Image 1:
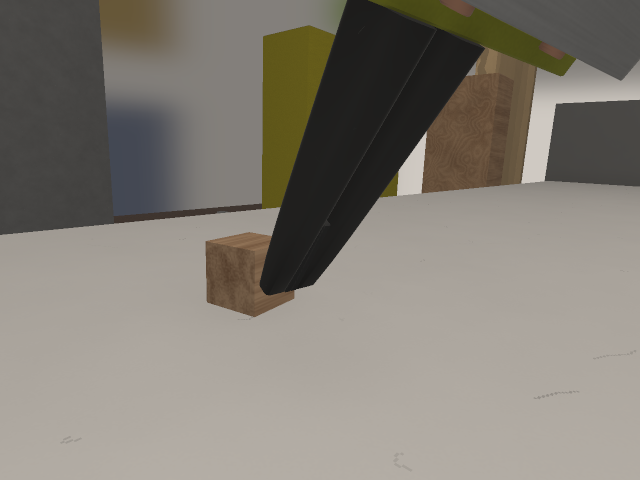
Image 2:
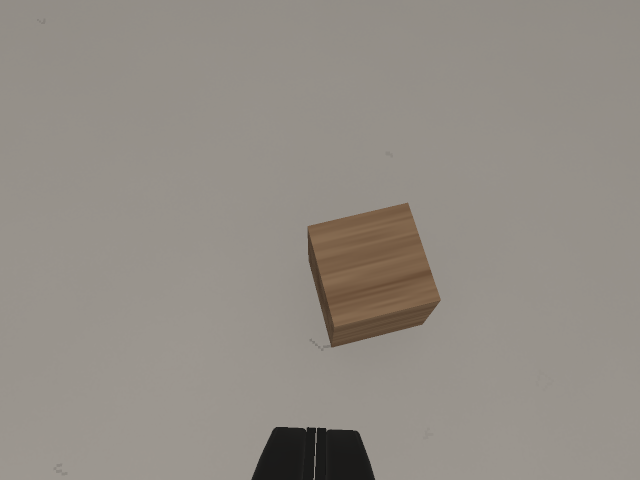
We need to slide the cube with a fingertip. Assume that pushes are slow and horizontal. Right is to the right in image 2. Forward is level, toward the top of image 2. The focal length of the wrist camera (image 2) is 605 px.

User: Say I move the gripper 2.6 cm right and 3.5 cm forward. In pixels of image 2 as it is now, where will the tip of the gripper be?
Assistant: [428, 280]

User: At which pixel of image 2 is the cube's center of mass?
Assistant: [368, 278]

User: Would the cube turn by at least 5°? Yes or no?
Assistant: Yes

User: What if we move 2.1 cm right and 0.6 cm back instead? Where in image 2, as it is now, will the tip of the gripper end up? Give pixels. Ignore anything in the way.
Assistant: [414, 464]

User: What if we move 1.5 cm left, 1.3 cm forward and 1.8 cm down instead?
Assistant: [254, 386]

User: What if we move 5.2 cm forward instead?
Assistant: [316, 215]

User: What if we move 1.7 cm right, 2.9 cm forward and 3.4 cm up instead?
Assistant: [412, 258]
